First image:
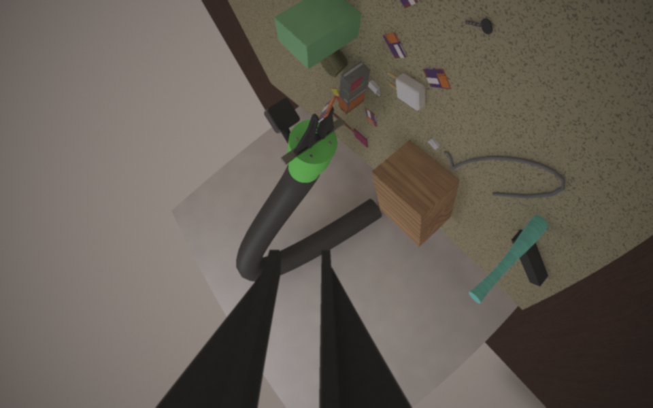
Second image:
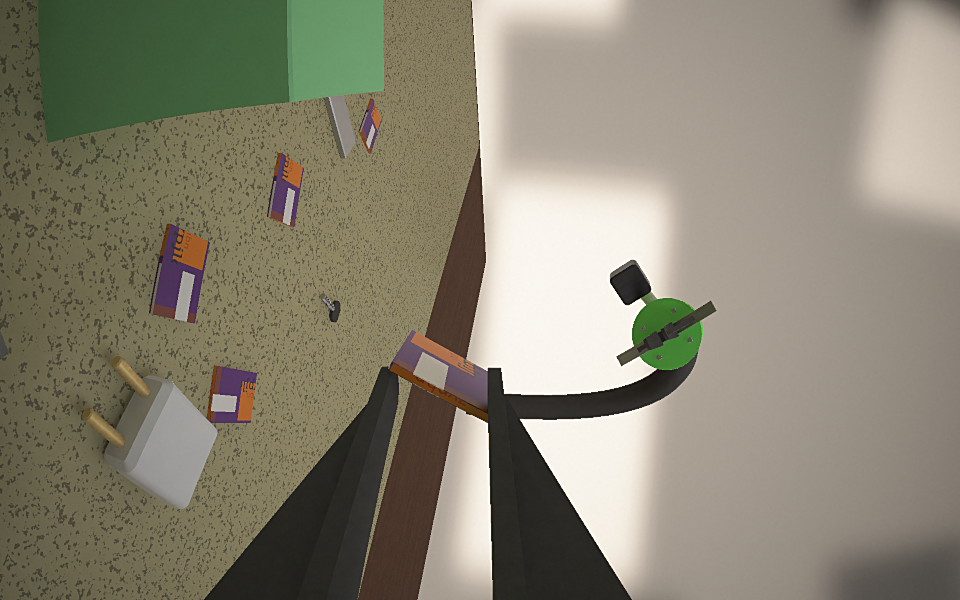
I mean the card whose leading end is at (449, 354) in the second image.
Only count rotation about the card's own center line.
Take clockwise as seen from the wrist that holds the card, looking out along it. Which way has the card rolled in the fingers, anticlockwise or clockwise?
Clockwise
